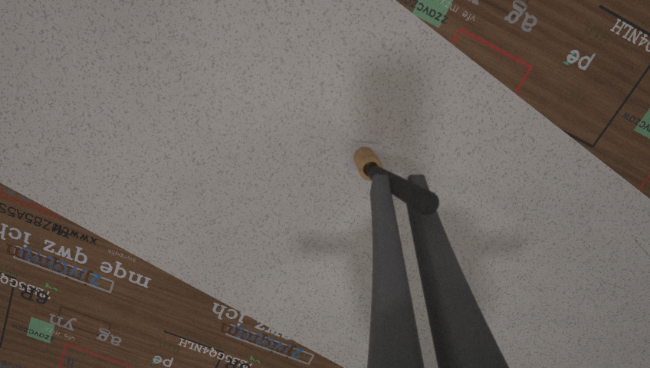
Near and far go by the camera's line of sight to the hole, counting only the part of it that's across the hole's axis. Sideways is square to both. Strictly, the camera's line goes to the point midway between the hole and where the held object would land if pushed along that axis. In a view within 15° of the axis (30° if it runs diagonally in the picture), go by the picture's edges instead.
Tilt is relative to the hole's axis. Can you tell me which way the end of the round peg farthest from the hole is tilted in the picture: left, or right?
Right
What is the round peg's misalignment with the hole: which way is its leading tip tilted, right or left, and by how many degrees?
Left, 8 degrees
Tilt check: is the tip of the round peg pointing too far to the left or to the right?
left
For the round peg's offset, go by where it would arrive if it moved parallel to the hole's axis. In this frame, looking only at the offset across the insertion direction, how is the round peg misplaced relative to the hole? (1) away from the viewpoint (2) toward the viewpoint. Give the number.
1
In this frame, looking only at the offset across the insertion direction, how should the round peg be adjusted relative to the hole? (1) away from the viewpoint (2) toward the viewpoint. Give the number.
2
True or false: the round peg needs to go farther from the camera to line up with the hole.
False
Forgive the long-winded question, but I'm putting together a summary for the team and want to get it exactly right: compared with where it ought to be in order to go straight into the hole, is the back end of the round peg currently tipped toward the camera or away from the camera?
Toward
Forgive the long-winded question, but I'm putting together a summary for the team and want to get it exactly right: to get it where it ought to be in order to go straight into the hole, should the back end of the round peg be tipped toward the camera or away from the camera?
Away
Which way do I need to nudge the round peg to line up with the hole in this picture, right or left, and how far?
Left, 1 mm
